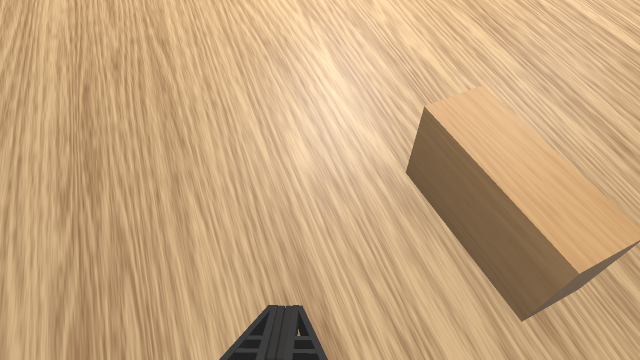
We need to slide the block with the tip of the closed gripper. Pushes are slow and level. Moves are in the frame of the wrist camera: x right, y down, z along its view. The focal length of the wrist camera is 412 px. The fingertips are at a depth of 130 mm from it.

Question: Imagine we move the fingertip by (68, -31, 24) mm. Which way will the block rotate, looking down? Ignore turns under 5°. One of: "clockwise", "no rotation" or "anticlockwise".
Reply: clockwise

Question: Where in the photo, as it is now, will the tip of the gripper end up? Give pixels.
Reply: (473, 209)

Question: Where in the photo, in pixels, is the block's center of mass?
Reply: (501, 197)

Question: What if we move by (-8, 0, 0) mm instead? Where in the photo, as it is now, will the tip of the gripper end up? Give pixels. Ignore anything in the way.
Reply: (258, 313)
